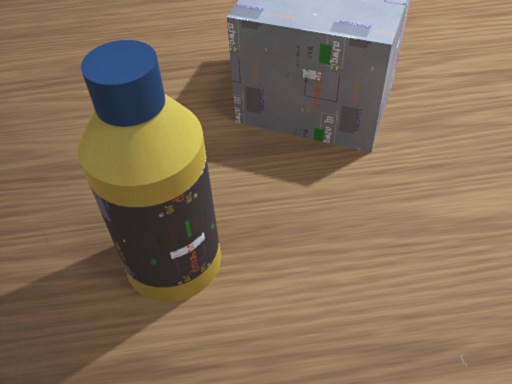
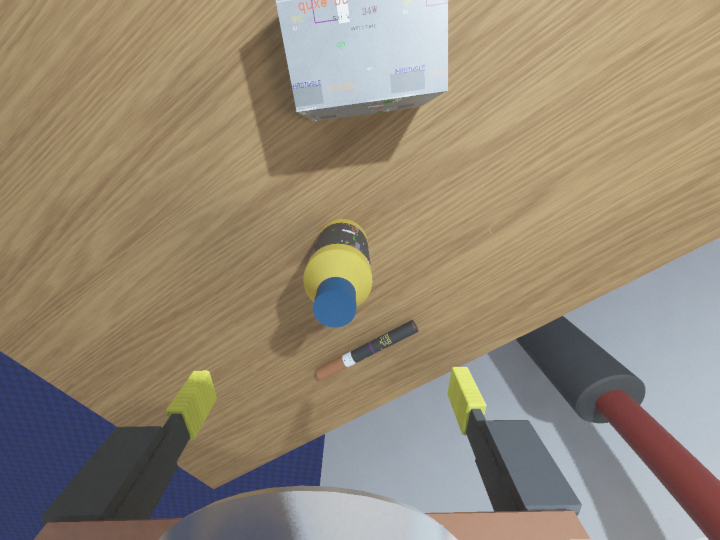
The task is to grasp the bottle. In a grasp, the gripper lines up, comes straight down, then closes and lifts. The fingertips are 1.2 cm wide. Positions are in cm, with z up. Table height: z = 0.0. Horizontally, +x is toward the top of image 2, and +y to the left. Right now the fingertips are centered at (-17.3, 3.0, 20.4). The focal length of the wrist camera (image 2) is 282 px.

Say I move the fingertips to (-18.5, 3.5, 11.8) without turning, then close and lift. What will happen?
It's held firmly, and lifts cleanly.
